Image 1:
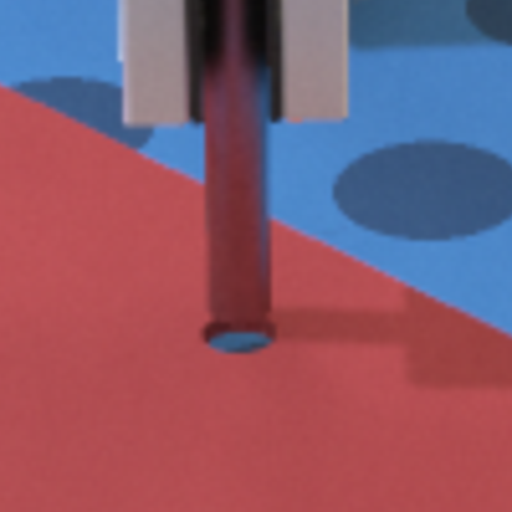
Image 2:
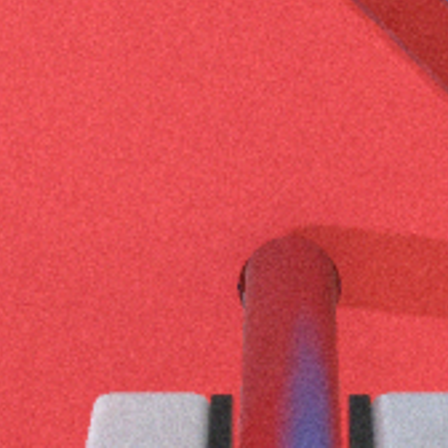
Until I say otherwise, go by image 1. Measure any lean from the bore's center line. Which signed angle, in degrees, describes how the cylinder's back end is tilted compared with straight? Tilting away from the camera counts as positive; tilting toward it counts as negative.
-2°
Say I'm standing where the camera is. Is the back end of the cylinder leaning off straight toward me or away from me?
Toward
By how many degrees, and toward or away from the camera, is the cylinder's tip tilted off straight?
2 degrees, away from the camera.
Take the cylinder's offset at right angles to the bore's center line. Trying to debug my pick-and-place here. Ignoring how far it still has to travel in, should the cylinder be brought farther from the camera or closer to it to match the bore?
Closer
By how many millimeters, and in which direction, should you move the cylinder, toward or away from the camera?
2 mm toward the camera
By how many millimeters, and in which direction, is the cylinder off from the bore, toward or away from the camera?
2 mm away from the camera
